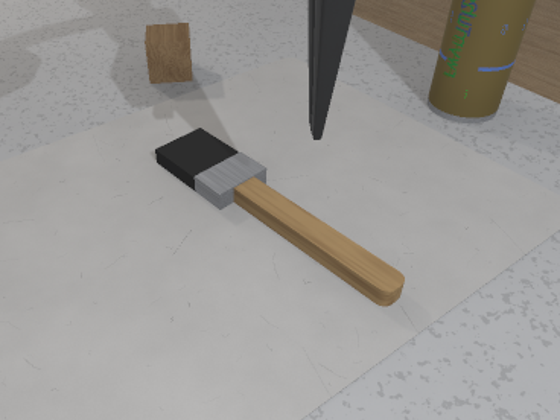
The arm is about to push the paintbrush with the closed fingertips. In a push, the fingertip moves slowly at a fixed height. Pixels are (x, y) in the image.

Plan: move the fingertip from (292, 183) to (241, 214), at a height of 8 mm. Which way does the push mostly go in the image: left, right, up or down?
left

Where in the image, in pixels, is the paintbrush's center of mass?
(250, 193)

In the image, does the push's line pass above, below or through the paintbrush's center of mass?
Below it

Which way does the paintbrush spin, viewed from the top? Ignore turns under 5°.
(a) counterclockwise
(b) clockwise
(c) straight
b
